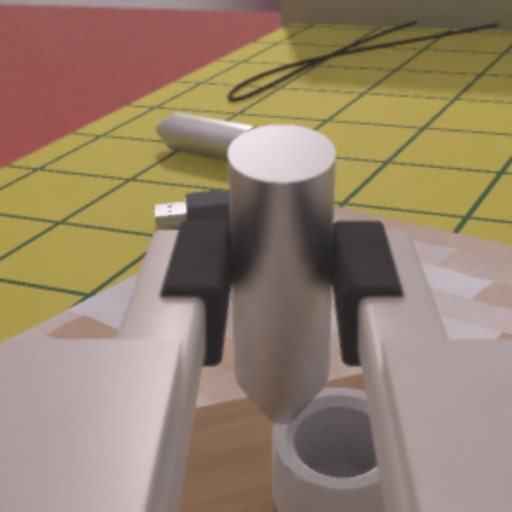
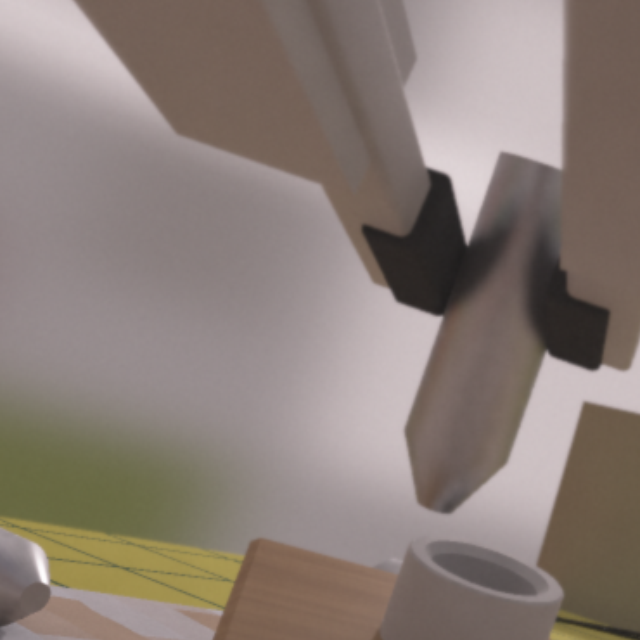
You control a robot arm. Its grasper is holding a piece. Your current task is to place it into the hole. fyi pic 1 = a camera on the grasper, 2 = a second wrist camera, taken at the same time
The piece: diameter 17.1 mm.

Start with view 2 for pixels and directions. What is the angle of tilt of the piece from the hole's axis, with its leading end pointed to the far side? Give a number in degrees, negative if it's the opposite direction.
0

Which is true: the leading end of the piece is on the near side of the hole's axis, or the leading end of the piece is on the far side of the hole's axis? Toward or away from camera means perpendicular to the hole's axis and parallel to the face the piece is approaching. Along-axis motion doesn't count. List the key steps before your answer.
View 2: leading end at (434, 506), hole at (487, 567)
View 1: leading end at (281, 412), hole at (340, 435)
Let g be the gap along the axis, d the offset away from view 2's camera, and s the offset to the right in view 2
s ≈ -10.9 mm
In view 2 it looks 6.1 mm out along the axis: 0.96 g + 0.28 d + 0.01 s = 6.1
In view 1 it looks 3.4 mm out along the axis: 0.69 g + 0.71 d + 0.13 s = 3.4
Solving: g = 6.3 mm, d = 0.7 mm
Answer: far side
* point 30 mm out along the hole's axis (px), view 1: (345, 308)
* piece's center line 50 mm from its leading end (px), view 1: (281, 183)
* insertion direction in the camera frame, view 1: [0.00, 0.88, 0.48]
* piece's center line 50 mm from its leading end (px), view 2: (539, 206)
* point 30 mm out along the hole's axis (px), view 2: (550, 387)
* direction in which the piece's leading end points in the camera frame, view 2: [-0.33, 0.94, 0.02]
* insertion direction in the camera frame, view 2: [-0.33, 0.94, 0.02]
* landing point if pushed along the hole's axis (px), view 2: (421, 544)
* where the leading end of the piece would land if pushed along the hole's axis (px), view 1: (281, 437)
